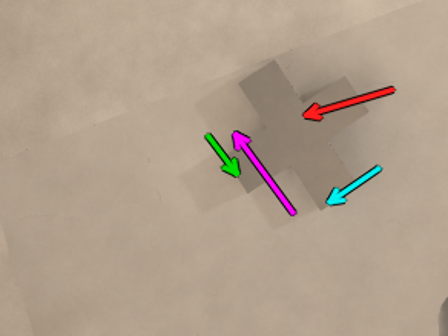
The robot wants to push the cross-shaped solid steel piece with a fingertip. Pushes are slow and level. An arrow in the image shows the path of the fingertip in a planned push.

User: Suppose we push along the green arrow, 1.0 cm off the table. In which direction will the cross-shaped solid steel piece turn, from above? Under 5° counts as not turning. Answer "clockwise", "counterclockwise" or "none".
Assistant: counterclockwise
